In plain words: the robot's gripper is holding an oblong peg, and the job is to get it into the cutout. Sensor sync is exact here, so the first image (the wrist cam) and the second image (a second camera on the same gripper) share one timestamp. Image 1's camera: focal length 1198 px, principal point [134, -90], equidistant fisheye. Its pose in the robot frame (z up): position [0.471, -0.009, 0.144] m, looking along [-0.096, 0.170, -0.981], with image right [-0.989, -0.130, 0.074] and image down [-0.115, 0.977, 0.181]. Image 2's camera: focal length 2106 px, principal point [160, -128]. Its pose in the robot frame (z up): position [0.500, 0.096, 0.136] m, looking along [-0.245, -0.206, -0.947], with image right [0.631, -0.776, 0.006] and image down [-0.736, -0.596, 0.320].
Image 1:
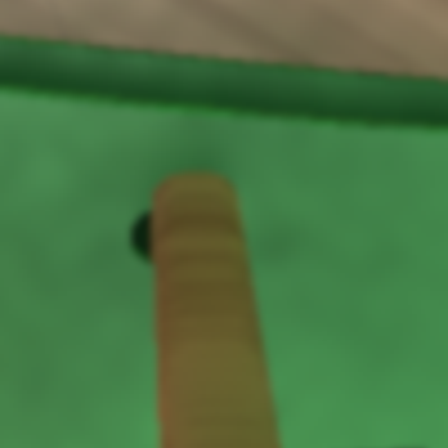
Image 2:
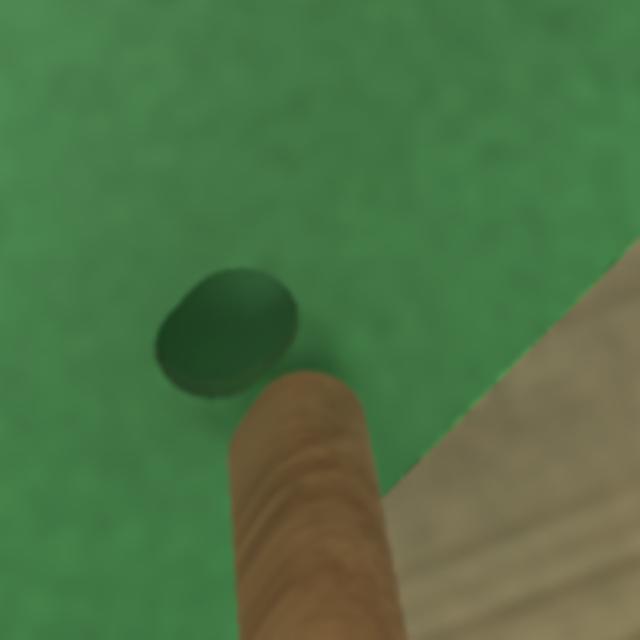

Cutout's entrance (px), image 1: [171, 237]
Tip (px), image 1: [195, 200]
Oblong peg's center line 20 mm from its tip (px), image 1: [204, 296]
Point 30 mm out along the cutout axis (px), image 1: [205, 379]
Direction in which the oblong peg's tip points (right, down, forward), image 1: [0.00, -0.23, 0.97]
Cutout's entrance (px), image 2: [226, 334]
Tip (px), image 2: [296, 437]
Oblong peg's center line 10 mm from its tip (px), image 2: [307, 525]
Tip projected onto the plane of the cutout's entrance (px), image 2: [292, 404]
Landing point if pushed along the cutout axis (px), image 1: [191, 187]
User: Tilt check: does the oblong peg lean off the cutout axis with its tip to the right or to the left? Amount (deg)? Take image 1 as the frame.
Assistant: 5° right
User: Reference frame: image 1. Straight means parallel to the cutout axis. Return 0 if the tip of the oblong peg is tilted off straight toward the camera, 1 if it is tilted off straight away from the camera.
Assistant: 0
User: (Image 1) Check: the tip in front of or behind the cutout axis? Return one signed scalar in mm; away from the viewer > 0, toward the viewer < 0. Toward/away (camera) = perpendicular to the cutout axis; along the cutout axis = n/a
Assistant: -5
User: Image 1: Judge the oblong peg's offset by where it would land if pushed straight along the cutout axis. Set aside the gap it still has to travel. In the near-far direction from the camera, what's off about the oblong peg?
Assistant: It's too near the camera.
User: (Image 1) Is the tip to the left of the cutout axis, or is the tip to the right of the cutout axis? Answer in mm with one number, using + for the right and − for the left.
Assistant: +4
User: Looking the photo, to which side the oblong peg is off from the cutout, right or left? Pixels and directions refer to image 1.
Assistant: Right
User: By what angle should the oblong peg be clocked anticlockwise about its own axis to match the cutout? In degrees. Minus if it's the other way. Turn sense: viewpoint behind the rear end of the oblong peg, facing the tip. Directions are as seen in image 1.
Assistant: -8
